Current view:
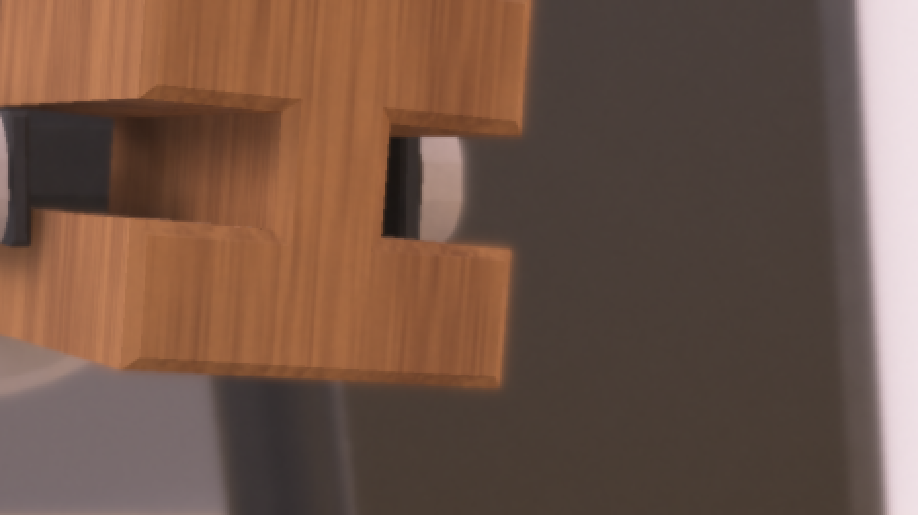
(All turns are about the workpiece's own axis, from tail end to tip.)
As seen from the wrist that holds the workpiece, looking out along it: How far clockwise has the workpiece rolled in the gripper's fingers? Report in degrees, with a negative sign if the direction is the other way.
-4
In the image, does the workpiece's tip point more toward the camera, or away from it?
Toward
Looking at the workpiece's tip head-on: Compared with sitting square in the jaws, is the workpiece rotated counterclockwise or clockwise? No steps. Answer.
Clockwise
